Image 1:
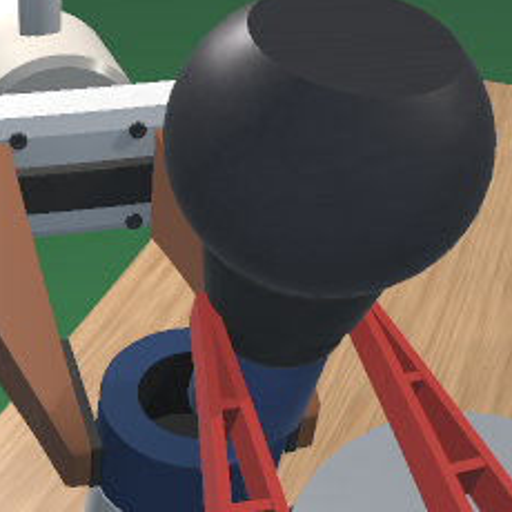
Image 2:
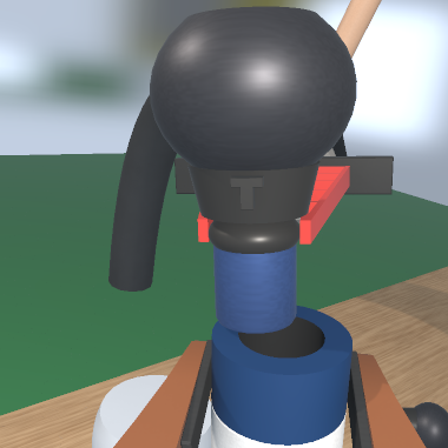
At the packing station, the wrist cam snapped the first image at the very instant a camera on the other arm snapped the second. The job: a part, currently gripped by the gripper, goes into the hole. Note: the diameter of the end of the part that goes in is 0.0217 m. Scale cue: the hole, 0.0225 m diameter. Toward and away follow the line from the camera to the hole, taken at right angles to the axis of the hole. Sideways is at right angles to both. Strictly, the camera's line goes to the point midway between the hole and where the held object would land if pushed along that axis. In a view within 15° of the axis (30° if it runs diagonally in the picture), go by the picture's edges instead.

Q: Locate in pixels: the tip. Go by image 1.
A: (245, 401)
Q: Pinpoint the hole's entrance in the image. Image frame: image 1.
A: (198, 393)
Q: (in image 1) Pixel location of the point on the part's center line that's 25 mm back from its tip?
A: (279, 305)
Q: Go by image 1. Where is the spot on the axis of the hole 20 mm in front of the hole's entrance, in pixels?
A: (213, 315)
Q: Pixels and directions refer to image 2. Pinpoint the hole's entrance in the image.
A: (281, 334)
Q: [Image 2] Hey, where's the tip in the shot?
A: (255, 316)
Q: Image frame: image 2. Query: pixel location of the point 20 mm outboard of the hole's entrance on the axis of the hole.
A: (285, 263)
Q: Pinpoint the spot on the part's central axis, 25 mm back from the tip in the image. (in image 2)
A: (254, 227)
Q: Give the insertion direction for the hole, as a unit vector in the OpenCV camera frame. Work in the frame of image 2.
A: [-0.02, 0.96, 0.30]
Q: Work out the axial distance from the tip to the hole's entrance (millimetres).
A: 1.8
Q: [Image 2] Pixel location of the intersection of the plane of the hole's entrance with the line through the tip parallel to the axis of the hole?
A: (255, 322)
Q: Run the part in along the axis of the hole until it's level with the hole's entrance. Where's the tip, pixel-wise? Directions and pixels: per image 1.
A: (244, 407)
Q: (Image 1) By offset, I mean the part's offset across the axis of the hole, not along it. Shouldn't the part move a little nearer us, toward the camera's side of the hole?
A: No
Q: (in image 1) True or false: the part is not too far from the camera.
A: True
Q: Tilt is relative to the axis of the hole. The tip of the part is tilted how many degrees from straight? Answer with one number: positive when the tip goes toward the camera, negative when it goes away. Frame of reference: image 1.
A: -2°
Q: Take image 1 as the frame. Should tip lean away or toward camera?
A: toward
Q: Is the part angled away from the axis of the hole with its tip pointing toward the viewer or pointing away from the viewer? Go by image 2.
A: Toward
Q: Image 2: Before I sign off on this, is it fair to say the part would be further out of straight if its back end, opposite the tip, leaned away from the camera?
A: Yes
